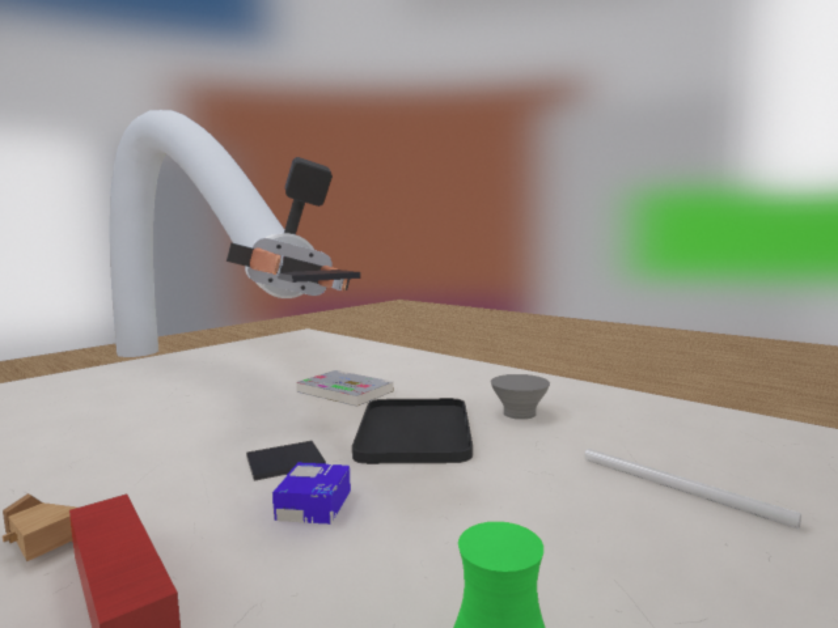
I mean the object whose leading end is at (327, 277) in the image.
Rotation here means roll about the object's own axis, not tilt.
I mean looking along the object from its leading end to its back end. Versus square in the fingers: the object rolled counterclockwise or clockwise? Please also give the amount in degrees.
counterclockwise, 17 degrees
